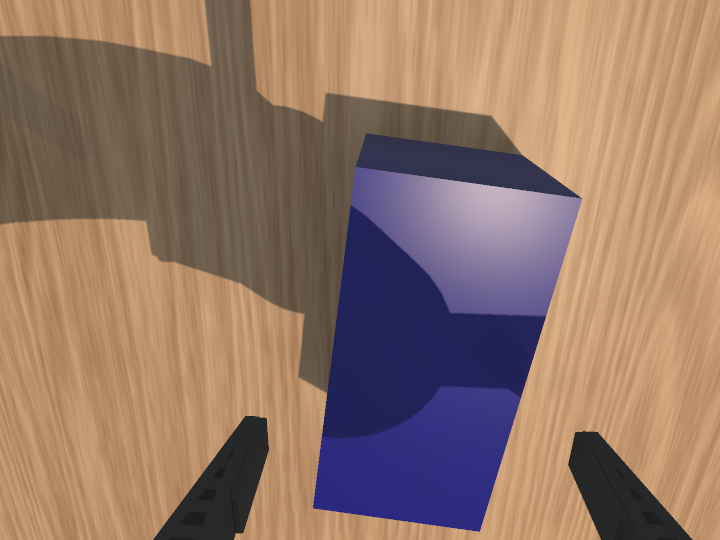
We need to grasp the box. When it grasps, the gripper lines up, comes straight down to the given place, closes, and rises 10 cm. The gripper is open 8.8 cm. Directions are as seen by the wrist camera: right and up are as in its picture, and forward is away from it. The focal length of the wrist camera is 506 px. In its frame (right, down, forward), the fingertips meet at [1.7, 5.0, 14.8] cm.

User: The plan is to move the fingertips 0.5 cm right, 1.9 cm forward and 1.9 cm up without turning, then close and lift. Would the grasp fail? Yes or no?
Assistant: No

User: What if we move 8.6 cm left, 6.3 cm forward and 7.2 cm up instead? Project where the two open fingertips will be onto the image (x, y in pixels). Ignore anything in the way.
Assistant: [91, 214] and [298, 219]

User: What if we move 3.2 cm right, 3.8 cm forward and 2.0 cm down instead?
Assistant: [372, 453] and [614, 465]
